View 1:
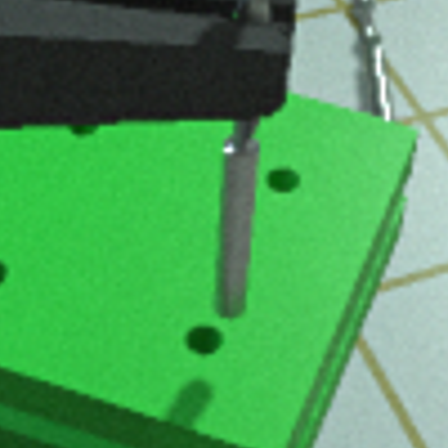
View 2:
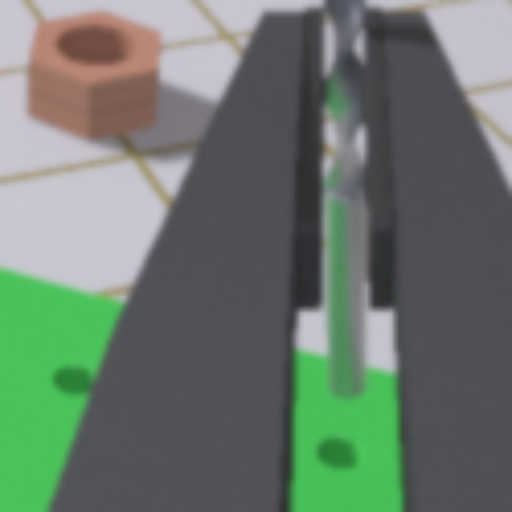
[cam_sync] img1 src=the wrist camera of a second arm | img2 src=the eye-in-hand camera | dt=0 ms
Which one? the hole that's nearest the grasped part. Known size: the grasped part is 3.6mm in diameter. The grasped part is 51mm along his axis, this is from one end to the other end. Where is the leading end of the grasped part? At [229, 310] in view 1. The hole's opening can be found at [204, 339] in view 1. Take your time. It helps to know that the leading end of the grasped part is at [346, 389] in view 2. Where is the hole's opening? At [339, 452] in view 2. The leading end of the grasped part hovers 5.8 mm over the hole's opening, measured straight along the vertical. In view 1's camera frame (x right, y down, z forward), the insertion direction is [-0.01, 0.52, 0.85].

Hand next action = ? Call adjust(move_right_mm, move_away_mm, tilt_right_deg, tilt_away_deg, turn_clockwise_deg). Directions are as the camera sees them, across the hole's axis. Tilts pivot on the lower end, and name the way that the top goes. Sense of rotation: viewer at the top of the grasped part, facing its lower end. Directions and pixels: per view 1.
adjust(-2.7, 0.2, -1, -7, 0)
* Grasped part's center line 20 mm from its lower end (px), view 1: [240, 166]
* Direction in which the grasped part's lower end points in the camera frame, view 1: [-0.04, 0.62, 0.79]
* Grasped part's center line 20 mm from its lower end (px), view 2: [345, 216]
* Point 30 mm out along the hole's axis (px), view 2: [380, 197]
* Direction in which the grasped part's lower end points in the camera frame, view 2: [-0.01, 0.89, 0.46]
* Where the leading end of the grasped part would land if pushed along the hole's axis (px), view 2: [339, 433]
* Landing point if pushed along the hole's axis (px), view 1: [227, 342]
